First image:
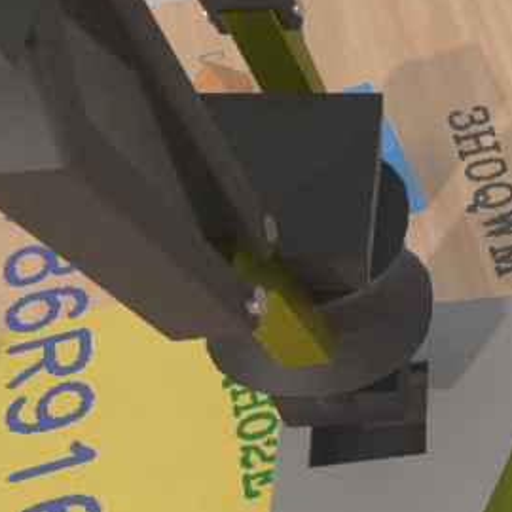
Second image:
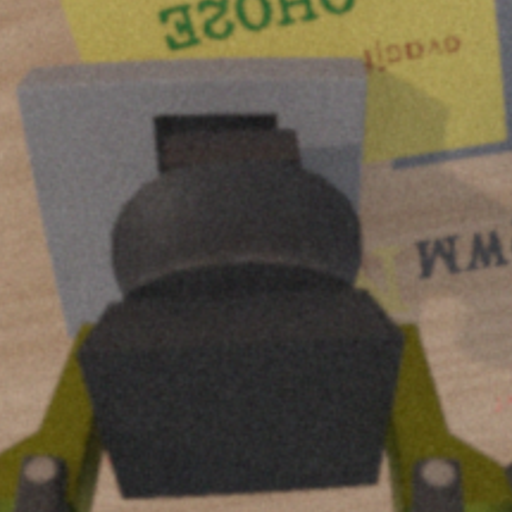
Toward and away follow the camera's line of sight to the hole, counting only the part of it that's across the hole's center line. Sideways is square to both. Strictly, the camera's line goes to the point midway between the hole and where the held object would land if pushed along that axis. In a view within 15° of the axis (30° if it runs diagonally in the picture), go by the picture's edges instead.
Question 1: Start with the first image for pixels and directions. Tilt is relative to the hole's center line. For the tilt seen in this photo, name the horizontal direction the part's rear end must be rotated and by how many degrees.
Left, 7.2°

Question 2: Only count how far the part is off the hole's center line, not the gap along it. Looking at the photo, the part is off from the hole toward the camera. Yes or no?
No

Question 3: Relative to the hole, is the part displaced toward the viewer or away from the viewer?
Away from the viewer
